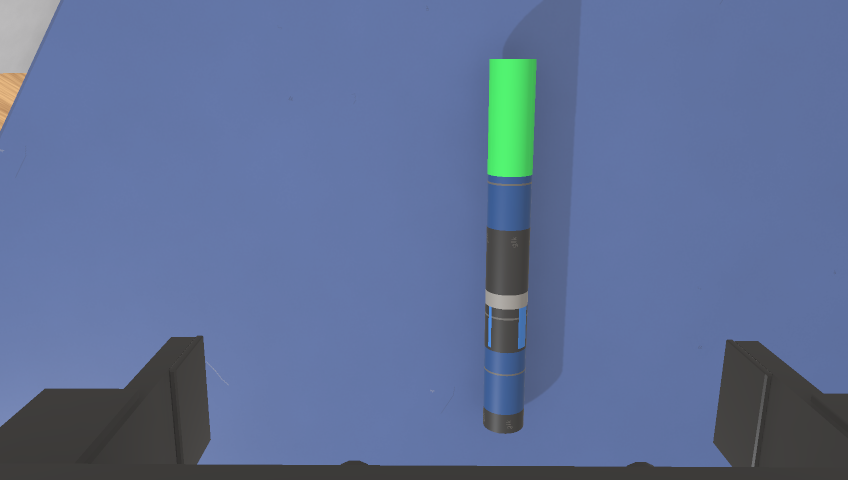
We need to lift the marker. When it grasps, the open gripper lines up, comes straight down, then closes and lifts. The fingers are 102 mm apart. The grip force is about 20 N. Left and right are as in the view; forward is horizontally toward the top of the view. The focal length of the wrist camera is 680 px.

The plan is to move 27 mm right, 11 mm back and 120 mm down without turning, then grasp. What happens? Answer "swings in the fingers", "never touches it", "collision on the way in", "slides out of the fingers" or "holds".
holds
